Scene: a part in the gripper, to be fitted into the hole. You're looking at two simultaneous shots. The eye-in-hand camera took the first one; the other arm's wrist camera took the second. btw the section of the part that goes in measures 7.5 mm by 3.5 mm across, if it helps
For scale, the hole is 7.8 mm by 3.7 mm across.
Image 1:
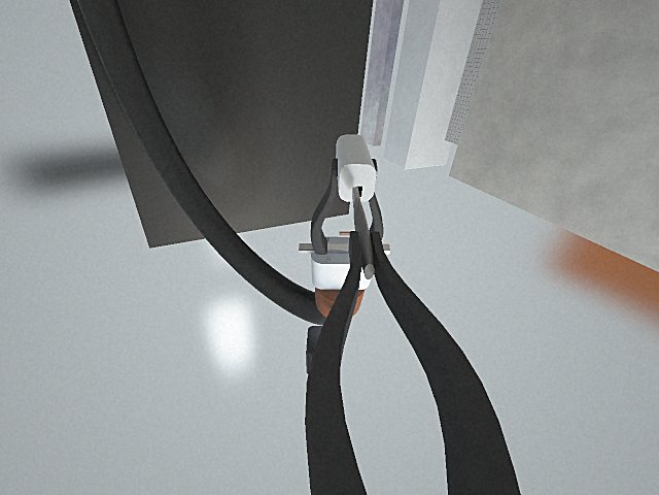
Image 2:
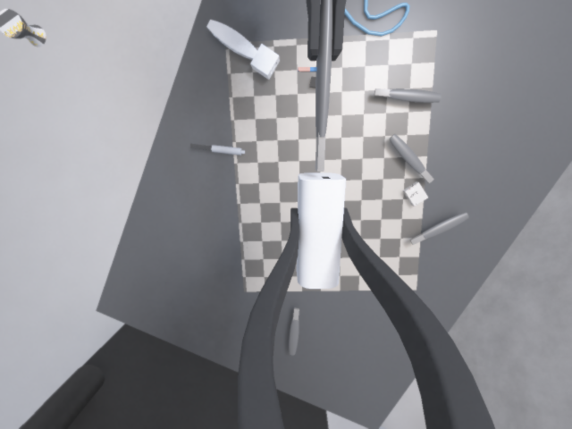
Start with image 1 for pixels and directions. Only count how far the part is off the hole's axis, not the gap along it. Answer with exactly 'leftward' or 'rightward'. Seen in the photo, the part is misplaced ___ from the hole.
leftward
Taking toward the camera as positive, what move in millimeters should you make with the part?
-2.2 mm
